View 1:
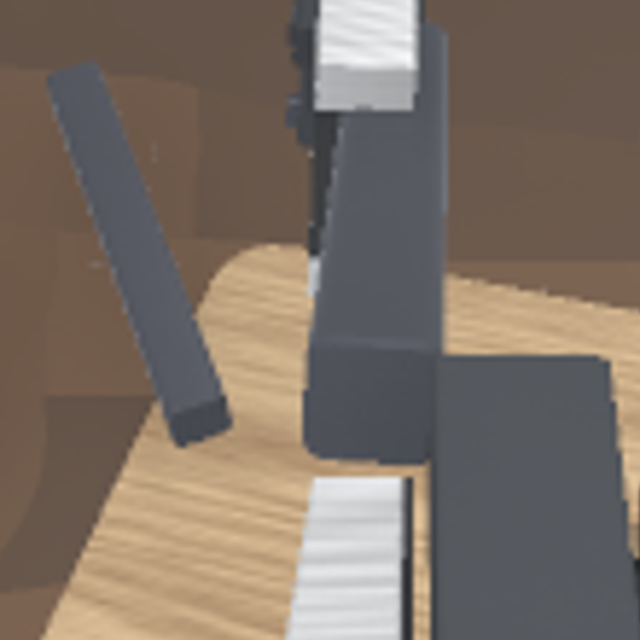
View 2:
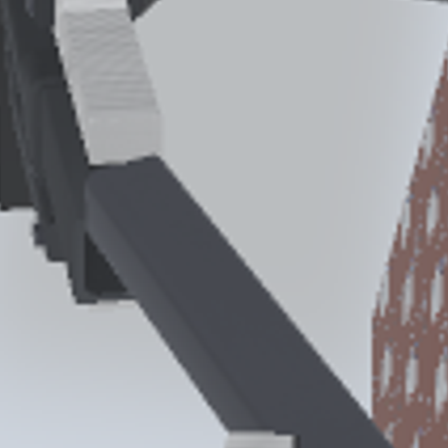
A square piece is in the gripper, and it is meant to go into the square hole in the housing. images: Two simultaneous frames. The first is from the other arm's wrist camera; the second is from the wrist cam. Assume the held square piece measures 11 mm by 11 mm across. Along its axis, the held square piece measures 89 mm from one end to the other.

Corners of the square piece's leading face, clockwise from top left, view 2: [86, 173], [157, 154], [159, 215], [90, 235]
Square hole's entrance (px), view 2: [125, 258]
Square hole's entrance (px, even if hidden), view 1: [518, 425]
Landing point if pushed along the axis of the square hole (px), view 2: [121, 187]
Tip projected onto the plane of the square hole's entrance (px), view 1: [372, 418]

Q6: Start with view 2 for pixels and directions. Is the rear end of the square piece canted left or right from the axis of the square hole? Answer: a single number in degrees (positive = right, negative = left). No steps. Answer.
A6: +13.0

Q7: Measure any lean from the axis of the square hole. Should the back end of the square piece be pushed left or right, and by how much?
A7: Left, 13.0°
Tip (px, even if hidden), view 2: [124, 194]
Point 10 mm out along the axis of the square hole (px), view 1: [513, 346]
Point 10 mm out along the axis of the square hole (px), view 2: [138, 302]
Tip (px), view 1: [372, 404]

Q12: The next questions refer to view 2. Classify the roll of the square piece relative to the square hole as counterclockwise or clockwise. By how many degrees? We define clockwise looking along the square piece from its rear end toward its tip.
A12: 3.3 deg counterclockwise

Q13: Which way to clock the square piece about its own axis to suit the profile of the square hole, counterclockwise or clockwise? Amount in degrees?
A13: 3.3 deg clockwise
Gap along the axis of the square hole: 1.8 mm

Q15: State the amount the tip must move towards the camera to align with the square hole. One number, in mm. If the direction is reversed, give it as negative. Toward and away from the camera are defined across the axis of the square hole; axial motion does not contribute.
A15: -11.2

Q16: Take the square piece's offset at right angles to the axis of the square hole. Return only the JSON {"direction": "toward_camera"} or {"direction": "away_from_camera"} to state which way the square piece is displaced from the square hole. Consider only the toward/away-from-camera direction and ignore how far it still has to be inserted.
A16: {"direction": "toward_camera"}

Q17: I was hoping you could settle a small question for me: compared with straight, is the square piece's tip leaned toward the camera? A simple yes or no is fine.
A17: Yes

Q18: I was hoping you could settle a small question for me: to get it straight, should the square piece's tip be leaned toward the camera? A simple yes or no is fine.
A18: No
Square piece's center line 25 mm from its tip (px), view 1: [381, 281]
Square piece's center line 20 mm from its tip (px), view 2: [189, 281]
